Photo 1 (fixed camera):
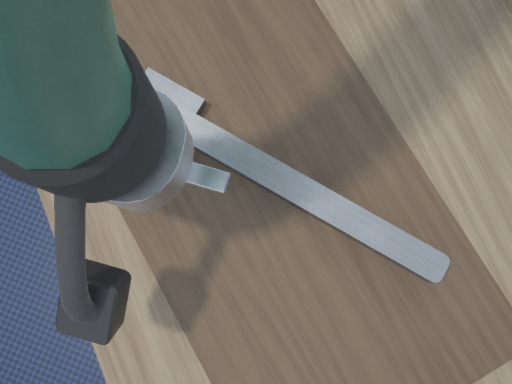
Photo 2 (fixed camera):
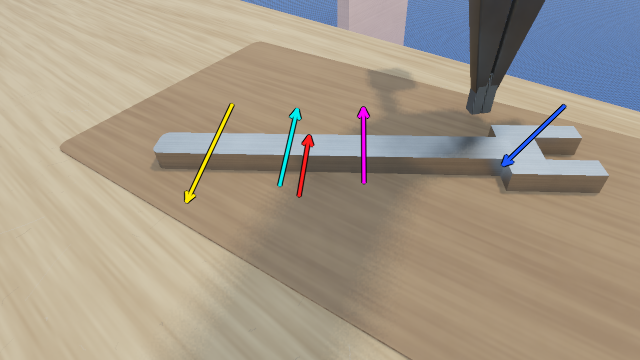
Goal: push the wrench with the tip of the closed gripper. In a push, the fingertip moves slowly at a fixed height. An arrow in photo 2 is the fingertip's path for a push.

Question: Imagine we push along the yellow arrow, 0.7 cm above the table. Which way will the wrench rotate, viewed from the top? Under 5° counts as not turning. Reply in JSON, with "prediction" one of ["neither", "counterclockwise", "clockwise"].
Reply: {"prediction": "counterclockwise"}
